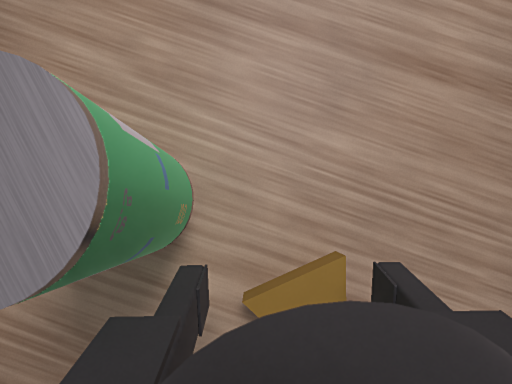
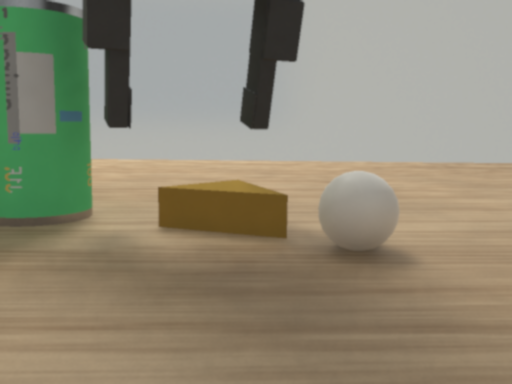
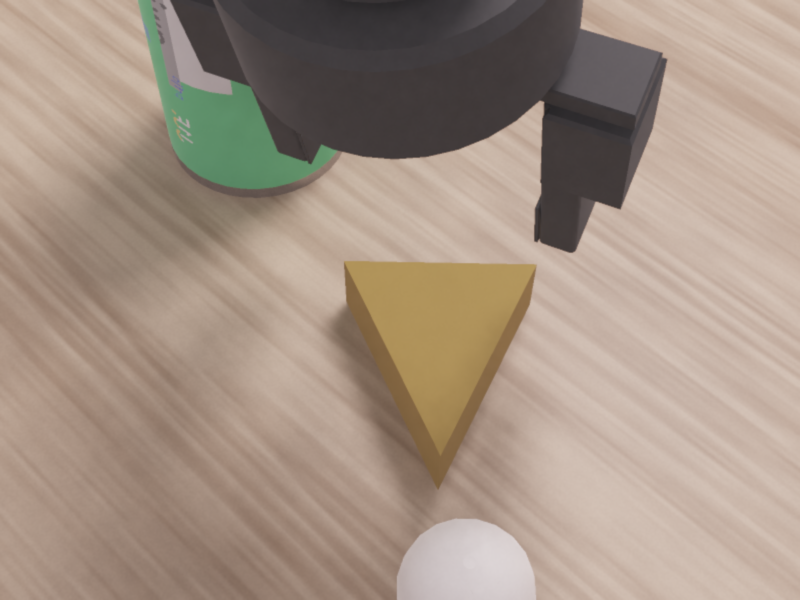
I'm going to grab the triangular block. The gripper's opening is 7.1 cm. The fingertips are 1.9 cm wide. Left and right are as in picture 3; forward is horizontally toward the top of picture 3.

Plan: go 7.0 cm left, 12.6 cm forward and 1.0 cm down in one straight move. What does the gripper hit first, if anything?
The can
